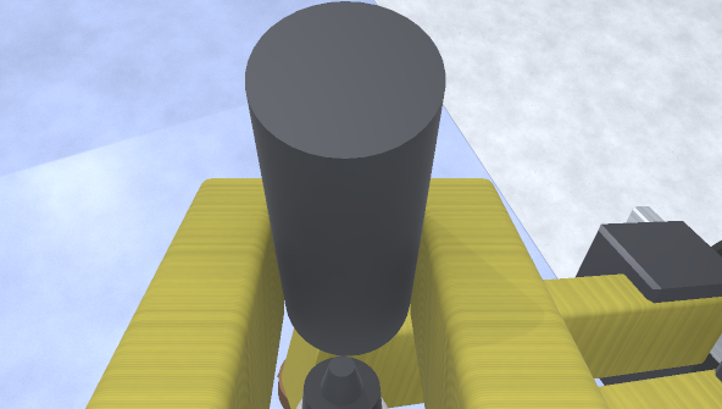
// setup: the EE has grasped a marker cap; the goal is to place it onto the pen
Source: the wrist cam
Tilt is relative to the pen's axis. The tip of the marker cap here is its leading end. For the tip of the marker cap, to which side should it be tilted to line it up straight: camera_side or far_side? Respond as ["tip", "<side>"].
["tip", "camera_side"]
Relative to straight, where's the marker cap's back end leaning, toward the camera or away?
It's leaning toward the camera.
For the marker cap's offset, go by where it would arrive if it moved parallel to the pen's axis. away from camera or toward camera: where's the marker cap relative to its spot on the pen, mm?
toward camera, 1.4 mm
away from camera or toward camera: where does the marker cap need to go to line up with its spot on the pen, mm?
away from camera, 1.4 mm
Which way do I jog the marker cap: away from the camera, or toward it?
away
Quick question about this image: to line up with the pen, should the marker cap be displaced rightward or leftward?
It should be displaced leftward.
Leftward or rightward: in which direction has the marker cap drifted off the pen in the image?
Rightward
